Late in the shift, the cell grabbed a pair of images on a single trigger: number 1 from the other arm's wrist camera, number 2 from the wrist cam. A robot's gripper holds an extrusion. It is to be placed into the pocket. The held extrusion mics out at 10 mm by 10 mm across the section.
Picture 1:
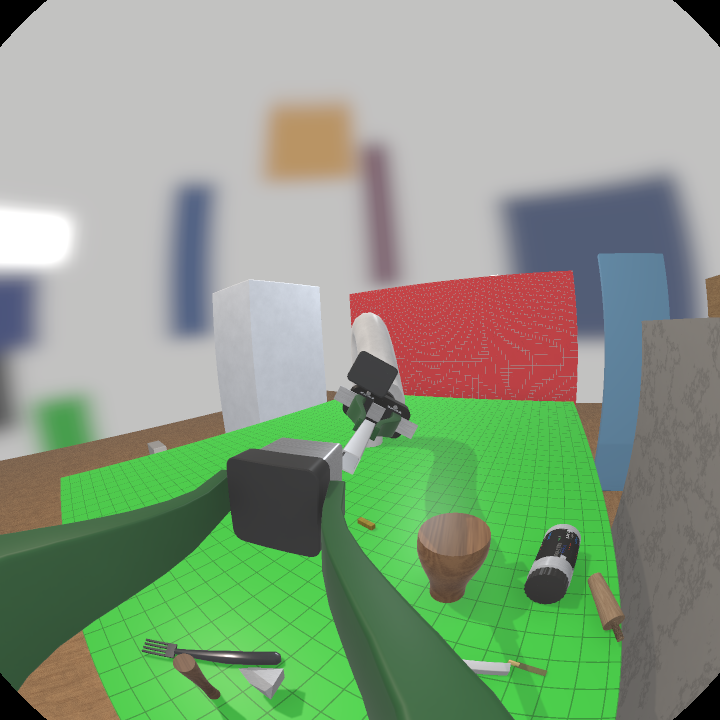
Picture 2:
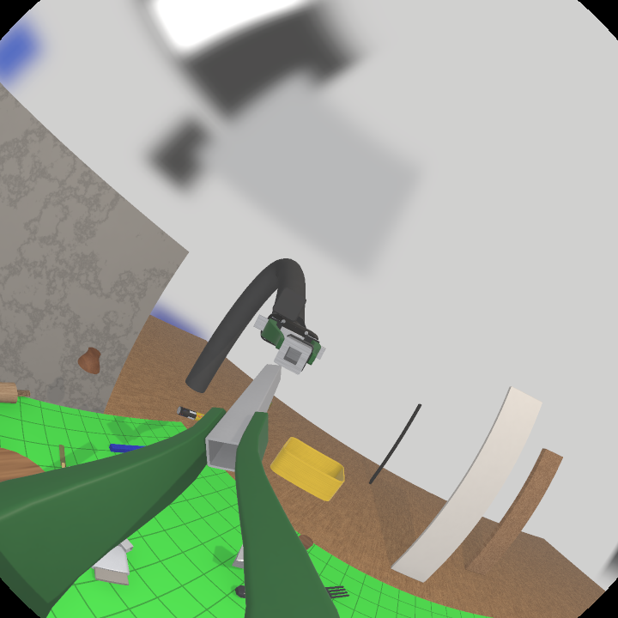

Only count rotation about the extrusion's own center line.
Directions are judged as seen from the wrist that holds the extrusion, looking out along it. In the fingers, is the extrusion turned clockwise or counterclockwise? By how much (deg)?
Clockwise, 3 deg

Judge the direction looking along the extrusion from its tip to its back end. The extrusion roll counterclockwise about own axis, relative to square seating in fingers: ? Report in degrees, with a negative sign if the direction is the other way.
3

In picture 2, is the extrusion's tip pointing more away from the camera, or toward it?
Away

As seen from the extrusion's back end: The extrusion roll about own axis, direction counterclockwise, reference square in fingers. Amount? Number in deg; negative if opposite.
-3
